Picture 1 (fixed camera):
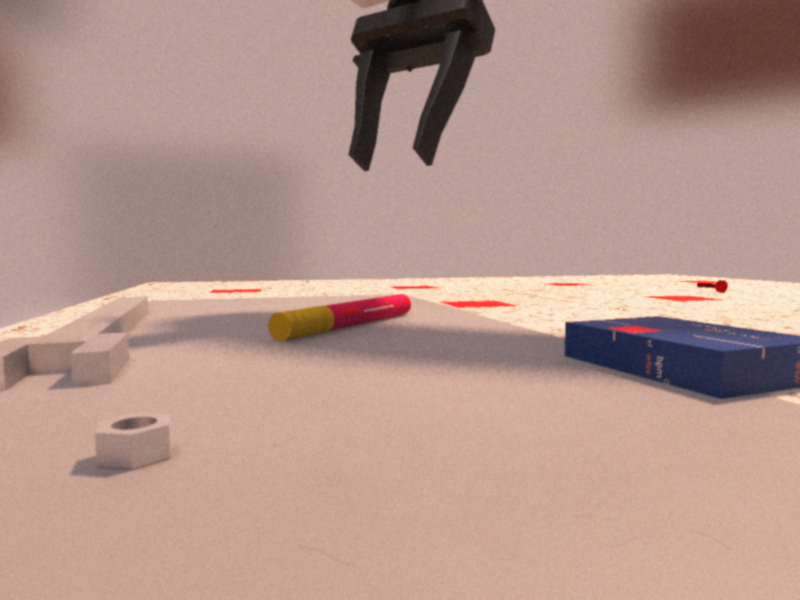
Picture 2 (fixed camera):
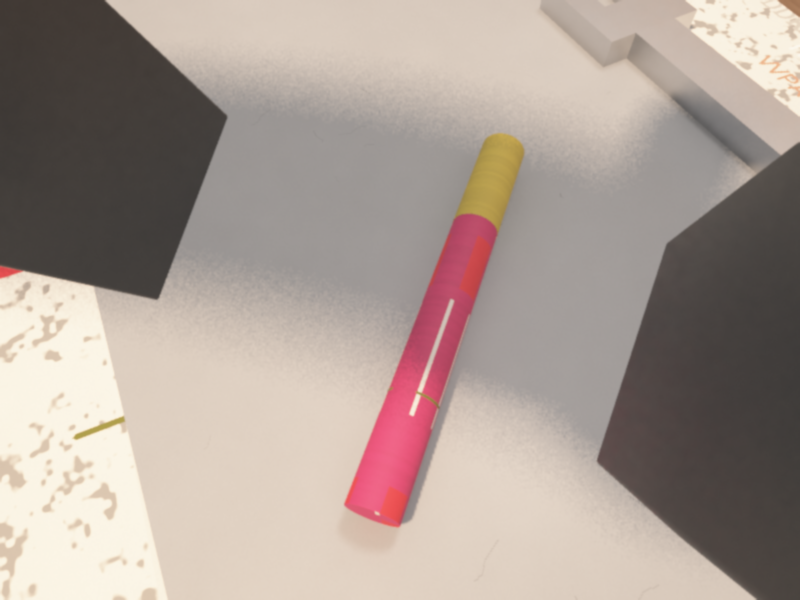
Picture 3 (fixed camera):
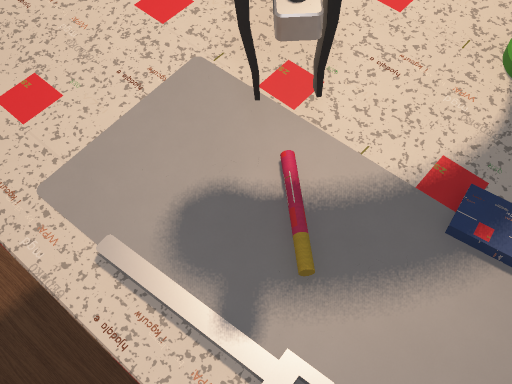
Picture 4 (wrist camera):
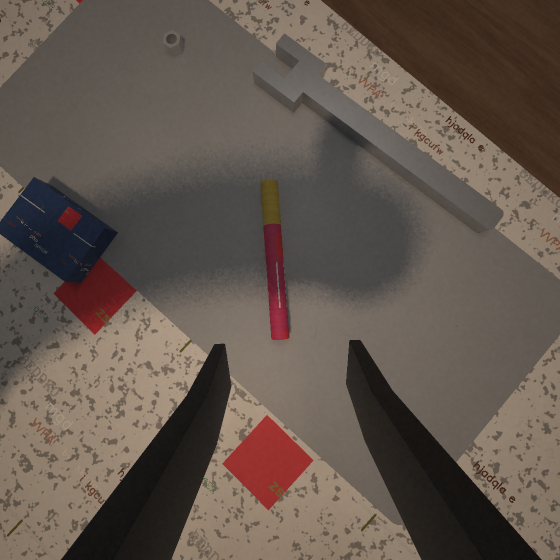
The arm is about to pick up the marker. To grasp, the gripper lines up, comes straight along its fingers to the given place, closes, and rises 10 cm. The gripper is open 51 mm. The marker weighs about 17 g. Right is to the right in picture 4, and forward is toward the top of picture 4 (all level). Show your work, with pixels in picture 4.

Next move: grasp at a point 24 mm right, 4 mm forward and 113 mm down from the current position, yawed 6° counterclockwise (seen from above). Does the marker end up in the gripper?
Open fingertips: (285, 327) and (341, 320)
Their height above the table: 2 mm
Way in: a finger hits the marker at (280, 339).
Answer: No.
